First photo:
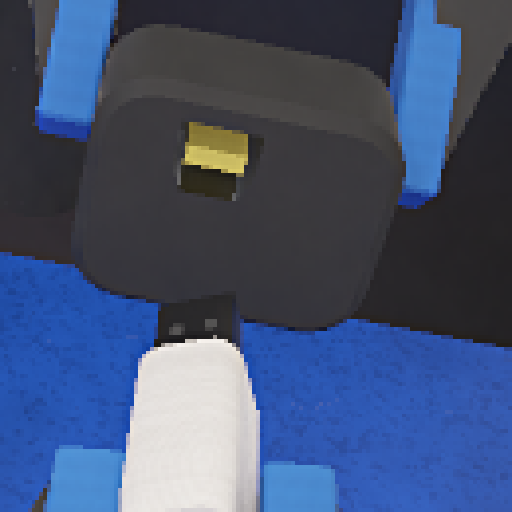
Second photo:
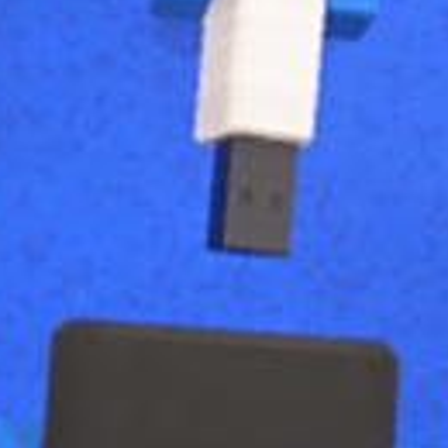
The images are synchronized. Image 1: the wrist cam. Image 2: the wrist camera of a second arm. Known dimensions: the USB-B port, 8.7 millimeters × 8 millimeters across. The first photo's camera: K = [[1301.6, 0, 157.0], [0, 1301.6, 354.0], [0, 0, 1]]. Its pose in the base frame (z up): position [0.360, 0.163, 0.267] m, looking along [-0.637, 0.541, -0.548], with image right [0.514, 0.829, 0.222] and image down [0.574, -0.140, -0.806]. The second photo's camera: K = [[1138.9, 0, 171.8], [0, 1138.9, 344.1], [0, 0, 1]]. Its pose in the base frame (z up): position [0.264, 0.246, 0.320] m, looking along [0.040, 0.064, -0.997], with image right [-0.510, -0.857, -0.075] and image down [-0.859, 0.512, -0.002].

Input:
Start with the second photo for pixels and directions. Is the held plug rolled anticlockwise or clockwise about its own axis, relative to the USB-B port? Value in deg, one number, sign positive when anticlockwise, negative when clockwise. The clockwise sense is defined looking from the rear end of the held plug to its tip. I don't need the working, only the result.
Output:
+26

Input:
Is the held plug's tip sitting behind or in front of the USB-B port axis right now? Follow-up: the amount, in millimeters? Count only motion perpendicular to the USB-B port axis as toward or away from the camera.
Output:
behind, 14 mm

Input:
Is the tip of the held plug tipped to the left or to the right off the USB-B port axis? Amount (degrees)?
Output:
left, 1°

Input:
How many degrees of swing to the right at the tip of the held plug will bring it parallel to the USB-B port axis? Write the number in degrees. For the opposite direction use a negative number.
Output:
+1

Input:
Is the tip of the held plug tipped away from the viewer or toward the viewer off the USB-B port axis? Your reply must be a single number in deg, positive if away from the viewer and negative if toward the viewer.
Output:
+2

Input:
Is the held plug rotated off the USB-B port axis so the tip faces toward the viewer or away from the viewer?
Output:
away
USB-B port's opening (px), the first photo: (215, 163)
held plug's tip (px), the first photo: (204, 327)
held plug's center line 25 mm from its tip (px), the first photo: (193, 474)
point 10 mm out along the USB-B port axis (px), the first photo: (213, 209)
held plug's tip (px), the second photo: (241, 253)
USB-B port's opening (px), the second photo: (260, 333)
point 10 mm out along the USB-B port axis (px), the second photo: (267, 230)
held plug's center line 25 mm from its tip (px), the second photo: (262, 25)
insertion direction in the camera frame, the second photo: [-0.07, 1.00, -0.03]
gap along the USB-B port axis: 9 mm
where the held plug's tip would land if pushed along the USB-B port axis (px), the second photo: (235, 337)
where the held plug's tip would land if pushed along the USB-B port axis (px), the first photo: (206, 280)
